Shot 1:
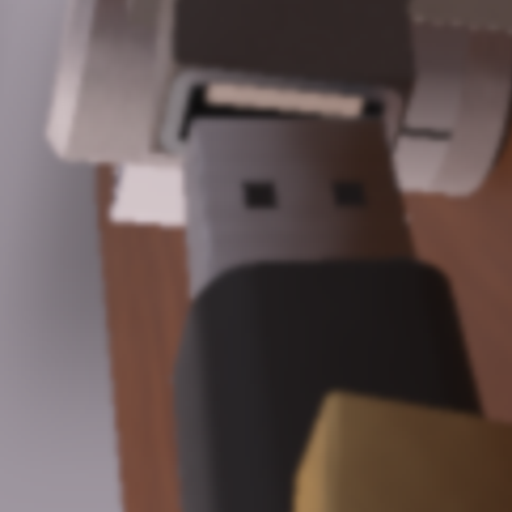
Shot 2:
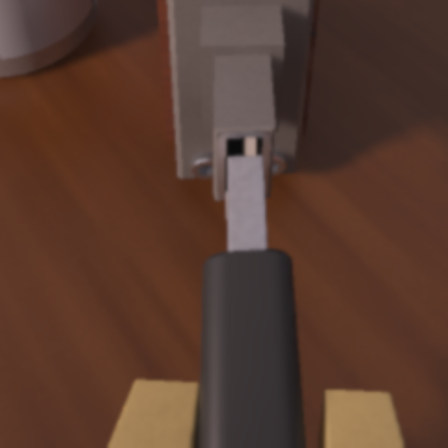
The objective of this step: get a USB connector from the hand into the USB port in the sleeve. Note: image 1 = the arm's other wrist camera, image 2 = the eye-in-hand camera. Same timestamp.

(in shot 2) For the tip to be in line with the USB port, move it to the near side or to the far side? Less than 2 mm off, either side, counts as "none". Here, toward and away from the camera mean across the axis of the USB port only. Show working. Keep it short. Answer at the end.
Shot 2: tip at (244, 178), USB port at (243, 166)
Shot 1: tip at (283, 143), USB port at (282, 121)
Let g be the gap along the axis, d the offset away from shot 2's camera, and s the offset to the right in shot 2
s ≈ 0.1 mm
In shot 2 it looks 1.5 mm out along the axis: 0.82 g + 0.58 d = 1.5
In shot 1 it looks 0.1 mm across the axis (right is positive): 0.98 d + 0.18 s = 0.1
Solving: g = 1.8 mm, d = 0.1 mm
Final answer: none

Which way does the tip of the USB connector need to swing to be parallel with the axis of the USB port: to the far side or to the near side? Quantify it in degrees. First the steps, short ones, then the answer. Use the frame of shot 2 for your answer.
If it were straight, the USB connector would be seen about 55° from end-on
It's seen about 62° from end-on
Its back end leans 62 - 55 = 7° to the far side, so its tip points to the near side
Final answer: far side, 7°

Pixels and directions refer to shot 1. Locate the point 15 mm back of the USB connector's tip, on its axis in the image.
(321, 375)

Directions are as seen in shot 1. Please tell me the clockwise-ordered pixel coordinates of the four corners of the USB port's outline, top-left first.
(190, 80), (388, 100), (370, 159), (176, 141)

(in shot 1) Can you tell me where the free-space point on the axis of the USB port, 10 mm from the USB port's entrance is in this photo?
(284, 262)

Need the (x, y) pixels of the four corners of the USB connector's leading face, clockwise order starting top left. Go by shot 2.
(227, 155), (262, 154), (259, 199), (227, 200)

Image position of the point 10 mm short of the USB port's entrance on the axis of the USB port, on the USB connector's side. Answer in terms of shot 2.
(245, 237)

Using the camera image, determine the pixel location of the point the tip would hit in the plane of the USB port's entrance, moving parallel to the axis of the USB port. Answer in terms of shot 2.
(244, 166)

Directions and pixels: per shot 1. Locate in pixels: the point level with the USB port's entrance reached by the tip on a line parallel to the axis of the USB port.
(283, 120)
